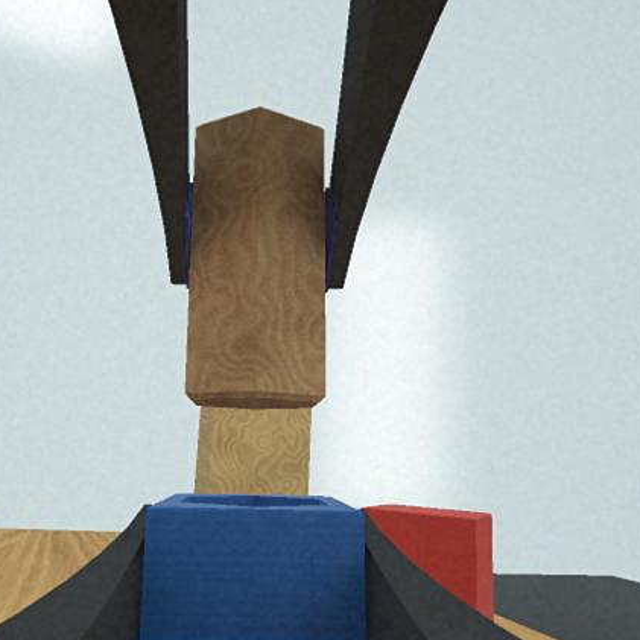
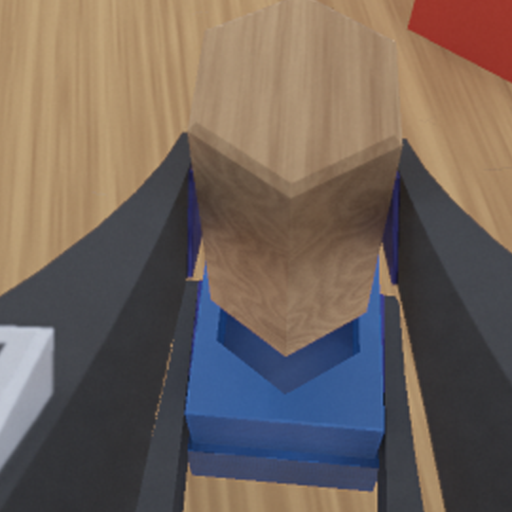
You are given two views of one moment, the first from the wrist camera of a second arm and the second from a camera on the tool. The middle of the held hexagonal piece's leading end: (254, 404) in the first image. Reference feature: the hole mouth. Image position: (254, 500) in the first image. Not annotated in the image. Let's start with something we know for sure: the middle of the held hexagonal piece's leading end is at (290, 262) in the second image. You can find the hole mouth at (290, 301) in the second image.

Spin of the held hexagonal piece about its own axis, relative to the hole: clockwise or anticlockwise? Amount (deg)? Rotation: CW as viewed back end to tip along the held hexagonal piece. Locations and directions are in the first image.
0.0 degrees
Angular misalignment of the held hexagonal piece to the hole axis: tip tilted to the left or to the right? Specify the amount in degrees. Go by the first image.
0.0 degrees
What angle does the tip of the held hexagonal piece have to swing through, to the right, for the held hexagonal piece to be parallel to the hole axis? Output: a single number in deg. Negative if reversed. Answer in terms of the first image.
0.0
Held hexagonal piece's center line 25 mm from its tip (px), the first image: (256, 293)
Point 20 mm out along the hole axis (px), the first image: (255, 405)
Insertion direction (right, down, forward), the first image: [-0.02, 0.98, -0.20]
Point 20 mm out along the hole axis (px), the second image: (291, 262)
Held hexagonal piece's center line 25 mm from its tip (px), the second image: (292, 202)
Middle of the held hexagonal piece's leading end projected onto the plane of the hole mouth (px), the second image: (289, 301)
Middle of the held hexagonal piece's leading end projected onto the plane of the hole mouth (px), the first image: (253, 500)
